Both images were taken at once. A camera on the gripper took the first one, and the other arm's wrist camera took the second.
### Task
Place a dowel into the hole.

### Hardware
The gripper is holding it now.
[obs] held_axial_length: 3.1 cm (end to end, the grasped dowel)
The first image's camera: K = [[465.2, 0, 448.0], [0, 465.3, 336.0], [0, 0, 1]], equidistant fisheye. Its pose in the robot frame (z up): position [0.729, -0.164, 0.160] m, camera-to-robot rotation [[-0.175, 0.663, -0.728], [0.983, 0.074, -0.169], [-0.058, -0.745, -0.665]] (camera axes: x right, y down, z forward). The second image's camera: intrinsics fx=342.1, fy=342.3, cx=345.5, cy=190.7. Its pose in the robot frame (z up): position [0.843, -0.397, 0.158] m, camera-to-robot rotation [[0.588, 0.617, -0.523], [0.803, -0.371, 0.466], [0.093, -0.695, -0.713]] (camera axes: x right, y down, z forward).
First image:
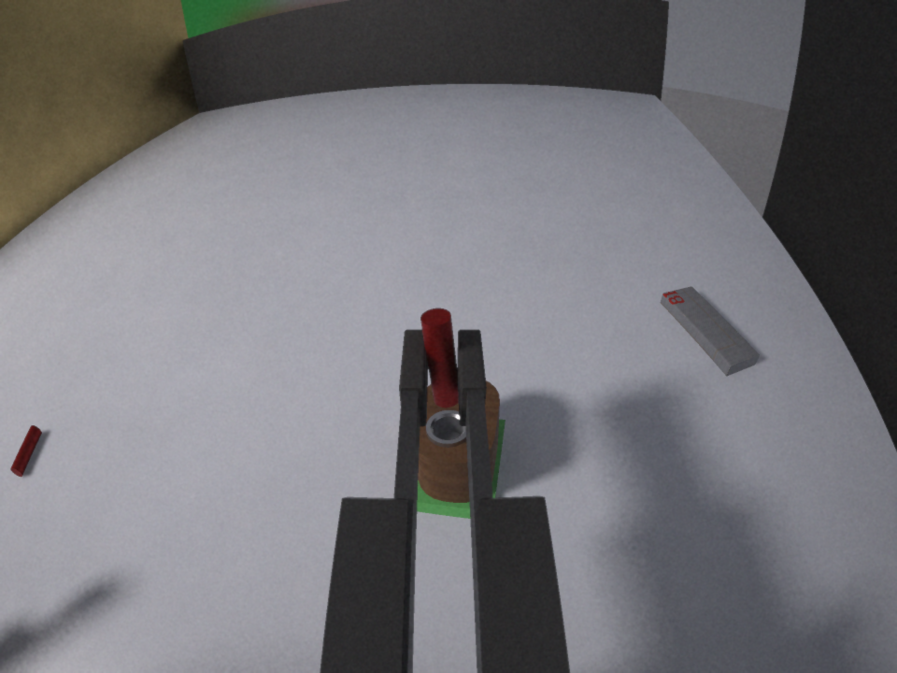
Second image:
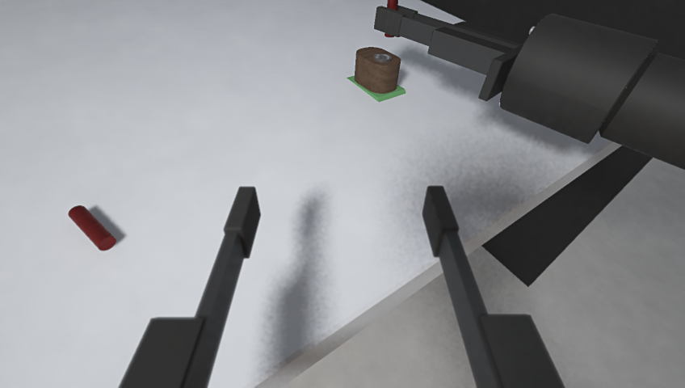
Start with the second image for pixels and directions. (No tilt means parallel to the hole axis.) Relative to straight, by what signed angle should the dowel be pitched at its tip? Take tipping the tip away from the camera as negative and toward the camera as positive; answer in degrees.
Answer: +2°
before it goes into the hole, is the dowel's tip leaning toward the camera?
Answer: no
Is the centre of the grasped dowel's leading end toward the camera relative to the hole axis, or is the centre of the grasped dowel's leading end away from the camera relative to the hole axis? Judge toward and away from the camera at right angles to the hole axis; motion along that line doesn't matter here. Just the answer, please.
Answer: toward
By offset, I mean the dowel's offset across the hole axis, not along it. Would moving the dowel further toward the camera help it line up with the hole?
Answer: No
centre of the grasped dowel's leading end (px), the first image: (447, 398)
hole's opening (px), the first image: (448, 426)
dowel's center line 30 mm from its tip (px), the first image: (436, 320)
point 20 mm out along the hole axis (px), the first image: (445, 385)
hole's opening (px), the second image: (382, 56)
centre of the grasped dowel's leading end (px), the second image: (389, 35)
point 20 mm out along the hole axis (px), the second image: (385, 32)
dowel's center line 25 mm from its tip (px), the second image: (392, 2)
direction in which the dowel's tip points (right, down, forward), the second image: [0.00, 0.72, 0.69]
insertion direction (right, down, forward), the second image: [-0.05, 0.74, 0.67]
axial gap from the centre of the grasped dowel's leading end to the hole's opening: 1.86 cm
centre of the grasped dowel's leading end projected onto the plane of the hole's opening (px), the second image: (386, 58)
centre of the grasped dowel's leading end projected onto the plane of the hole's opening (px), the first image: (449, 435)
